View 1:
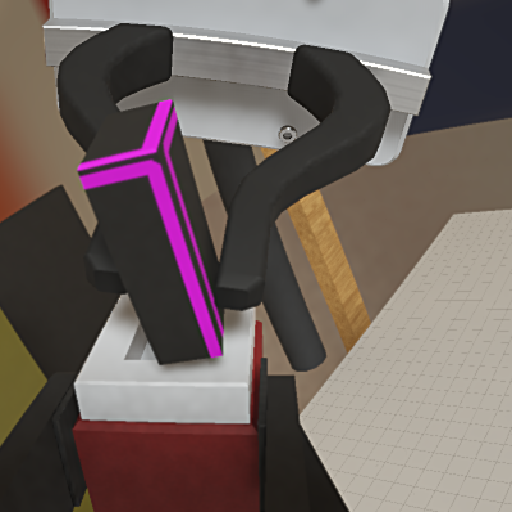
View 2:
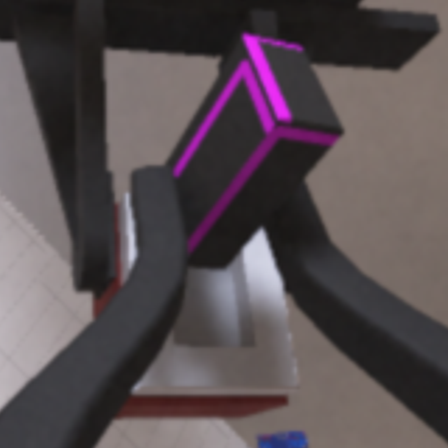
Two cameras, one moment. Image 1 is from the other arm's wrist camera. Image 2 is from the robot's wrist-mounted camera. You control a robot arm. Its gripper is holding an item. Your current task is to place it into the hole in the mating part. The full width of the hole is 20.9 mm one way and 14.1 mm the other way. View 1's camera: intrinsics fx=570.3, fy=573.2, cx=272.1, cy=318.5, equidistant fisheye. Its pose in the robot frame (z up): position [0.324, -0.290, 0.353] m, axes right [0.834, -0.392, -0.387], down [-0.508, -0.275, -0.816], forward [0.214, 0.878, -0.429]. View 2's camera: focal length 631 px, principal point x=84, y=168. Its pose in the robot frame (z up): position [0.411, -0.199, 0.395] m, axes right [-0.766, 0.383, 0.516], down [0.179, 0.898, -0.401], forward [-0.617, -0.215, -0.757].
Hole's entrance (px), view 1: x=175, y=329
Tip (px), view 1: x=194, y=324
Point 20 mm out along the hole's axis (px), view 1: x=166, y=221
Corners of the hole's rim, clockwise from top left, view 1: x=147, y=303, x=219, y=303, x=208, y=360, x=123, y=360
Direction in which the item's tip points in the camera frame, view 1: [0.17, 0.73, 0.66]
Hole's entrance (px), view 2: x=208, y=285
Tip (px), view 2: x=186, y=227
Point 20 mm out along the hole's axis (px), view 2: x=252, y=245
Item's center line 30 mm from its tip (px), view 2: x=277, y=100
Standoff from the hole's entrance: 5.5 mm
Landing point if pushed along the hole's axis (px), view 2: x=177, y=238
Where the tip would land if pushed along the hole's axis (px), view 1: x=196, y=353
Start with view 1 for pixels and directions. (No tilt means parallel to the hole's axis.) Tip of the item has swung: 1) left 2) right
2
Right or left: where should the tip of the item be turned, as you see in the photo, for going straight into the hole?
left
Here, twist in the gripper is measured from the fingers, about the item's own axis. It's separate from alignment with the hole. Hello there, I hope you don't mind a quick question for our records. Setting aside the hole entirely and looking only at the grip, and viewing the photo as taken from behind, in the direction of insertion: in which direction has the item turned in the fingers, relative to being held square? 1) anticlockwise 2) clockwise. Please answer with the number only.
1
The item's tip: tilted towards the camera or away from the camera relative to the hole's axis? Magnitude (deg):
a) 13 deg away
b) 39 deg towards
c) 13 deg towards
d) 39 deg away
a
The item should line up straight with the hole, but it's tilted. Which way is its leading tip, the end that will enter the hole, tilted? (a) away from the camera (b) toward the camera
a
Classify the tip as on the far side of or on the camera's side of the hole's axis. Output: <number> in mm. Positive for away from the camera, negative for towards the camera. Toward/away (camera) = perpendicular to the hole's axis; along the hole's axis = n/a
-9.1
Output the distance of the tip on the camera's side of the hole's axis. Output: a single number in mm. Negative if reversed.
+9.1
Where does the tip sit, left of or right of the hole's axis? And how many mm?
Right, 3.4 mm
